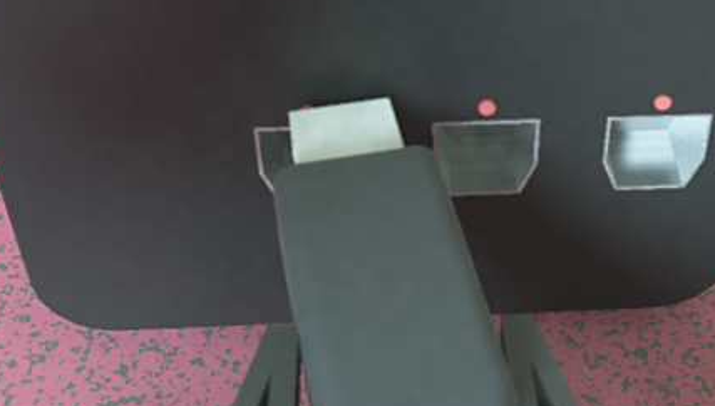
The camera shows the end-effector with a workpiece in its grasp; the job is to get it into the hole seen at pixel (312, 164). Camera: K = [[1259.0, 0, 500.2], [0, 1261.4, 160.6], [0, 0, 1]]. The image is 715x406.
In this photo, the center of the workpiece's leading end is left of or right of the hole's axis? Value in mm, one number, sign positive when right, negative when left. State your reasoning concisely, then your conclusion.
Tip at (341, 139), hole at (312, 164)
Gap along the axis ≈ 3.1 mm
Pushed straight in, it lands at (341, 123)
Its miss has a component of 28.1 px right
Scale that way ≈ 7.9 px/mm
Offset = 28.1 / 7.9 = 3.6 mm
Answer: +3.6
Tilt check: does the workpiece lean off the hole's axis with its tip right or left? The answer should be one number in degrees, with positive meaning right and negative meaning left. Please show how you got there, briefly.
Tip at (341, 139)
30 mm back along its center line: (387, 318)
If it were straight, that would be at (338, 324)
The difference has a component of 48.7 px right
At about 9.39 px/mm, that's 48.7 / 9.39 = 5.2 mm
Its tail end leans asin(5.2 / 30) = 10° that way, so its tip points left
Answer: -10
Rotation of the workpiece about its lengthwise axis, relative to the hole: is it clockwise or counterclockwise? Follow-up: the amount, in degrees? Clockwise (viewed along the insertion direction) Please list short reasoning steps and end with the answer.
Across its tip, its midline runs from (292, 146) to (389, 132)
Matched to the hole, that would run from (292, 146) to (389, 132)
So it's rolled about 0°
Answer: 0°
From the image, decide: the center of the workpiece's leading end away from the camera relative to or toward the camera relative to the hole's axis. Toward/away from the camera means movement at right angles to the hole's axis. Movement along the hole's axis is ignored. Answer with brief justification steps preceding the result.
Tip at (341, 139), hole at (312, 164)
Gap along the axis ≈ 3.1 mm
Pushed straight in, it lands at (341, 123)
Its miss has a component of 42.1 px toward the camera
Scale that way ≈ 5.89 px/mm
Offset = 42.1 / 5.89 = 7.1 mm
Answer: toward
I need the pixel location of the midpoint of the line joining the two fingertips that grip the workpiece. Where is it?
(400, 332)
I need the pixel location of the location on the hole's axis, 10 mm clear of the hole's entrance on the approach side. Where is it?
(310, 218)
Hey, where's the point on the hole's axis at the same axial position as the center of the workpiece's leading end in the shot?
(311, 180)
